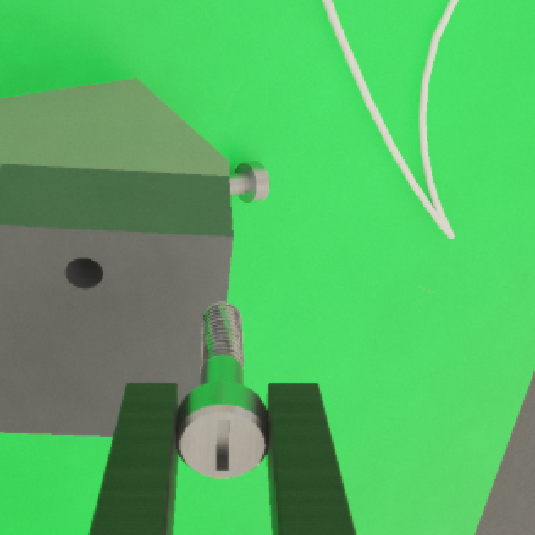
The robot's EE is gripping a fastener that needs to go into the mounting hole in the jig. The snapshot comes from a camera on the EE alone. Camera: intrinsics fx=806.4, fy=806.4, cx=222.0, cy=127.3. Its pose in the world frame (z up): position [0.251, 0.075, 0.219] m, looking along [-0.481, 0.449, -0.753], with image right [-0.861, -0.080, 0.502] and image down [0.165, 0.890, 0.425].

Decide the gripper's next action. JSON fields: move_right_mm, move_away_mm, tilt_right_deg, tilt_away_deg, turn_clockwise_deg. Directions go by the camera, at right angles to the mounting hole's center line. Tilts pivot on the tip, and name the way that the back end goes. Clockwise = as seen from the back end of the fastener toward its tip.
{"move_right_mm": -30.6, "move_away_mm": 12.5, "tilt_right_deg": 2, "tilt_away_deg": 5, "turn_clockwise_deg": 0}
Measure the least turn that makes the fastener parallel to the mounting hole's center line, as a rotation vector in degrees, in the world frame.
[-5, -2, 3]
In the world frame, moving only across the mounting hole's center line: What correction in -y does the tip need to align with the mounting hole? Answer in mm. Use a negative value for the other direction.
-12
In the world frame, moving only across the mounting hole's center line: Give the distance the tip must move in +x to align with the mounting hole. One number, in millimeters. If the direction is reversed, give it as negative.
27
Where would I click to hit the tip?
(222, 317)
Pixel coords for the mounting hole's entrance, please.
(84, 273)
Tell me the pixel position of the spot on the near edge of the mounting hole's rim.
(84, 258)
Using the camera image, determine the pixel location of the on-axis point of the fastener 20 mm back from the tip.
(222, 383)
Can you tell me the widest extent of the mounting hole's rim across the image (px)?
38
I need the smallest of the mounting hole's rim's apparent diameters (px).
30
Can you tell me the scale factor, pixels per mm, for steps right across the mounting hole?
4.3
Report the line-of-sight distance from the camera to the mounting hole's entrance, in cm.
19.6 cm
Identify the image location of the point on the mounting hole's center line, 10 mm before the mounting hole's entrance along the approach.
(78, 300)
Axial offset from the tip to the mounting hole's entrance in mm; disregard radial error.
27 mm
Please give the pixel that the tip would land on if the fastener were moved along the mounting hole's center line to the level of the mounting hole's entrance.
(219, 239)
